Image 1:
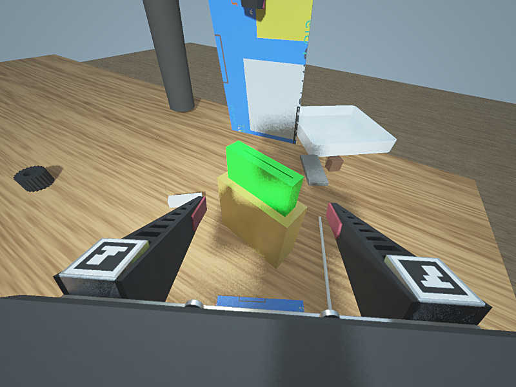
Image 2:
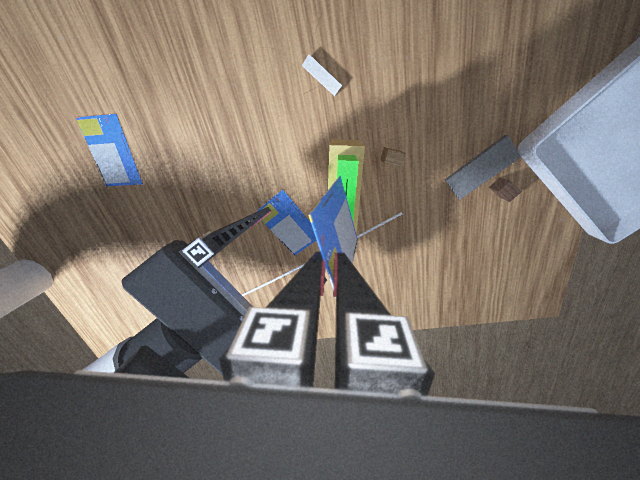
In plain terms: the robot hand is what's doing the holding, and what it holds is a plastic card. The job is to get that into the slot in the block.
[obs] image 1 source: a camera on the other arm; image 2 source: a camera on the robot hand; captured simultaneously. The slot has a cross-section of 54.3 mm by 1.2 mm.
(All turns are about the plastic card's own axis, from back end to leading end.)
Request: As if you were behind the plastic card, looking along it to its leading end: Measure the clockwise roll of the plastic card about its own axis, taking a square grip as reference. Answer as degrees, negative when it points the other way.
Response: -19

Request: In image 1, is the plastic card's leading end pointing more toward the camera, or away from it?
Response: Away

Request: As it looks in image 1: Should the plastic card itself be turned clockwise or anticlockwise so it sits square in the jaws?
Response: Clockwise

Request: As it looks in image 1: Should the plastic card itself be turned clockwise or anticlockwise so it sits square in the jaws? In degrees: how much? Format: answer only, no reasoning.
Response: Clockwise, 19°
